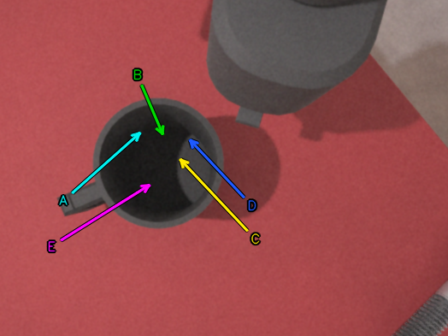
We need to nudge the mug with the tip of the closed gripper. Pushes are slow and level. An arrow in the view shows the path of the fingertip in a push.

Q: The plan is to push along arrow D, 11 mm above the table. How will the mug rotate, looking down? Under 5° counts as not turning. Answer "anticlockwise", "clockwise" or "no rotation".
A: anticlockwise
